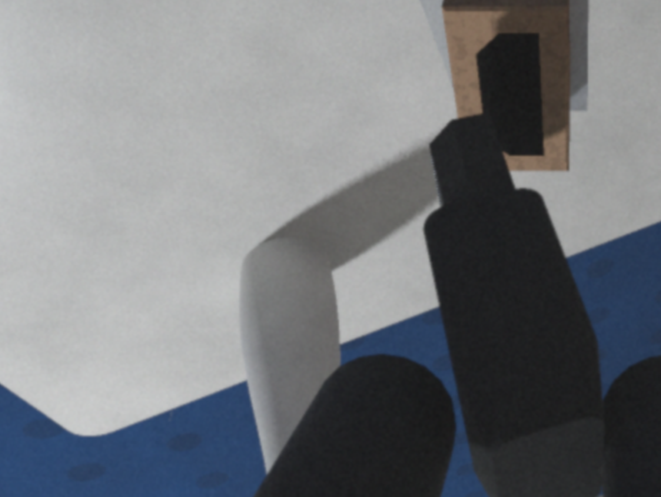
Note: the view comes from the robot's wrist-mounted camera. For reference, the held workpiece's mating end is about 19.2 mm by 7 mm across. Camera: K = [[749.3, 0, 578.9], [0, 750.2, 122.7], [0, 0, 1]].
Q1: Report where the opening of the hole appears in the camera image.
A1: (511,98)
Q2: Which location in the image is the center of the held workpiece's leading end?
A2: (465,178)
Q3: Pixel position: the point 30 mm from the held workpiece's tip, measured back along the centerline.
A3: (531,408)
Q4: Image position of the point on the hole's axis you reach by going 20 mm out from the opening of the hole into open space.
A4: (498,222)
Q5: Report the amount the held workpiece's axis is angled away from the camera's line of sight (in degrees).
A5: 45°
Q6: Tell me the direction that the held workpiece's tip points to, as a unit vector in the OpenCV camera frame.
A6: [-0.30, -0.63, 0.71]
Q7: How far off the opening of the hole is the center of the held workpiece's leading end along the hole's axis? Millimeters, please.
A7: 9.7 mm
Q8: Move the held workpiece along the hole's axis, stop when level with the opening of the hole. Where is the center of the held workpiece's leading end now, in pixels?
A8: (474,123)
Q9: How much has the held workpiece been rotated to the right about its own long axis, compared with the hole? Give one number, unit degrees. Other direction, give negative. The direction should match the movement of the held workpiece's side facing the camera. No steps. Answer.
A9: 0
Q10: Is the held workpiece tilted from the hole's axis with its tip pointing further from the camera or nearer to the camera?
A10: further
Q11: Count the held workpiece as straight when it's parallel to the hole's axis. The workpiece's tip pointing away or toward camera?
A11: away
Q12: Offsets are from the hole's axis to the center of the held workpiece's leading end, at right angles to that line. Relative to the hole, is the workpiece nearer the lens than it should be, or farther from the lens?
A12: Farther
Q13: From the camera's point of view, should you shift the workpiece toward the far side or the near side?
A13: The near side
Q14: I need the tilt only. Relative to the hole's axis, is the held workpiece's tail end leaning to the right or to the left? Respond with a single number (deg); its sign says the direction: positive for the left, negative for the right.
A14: -17
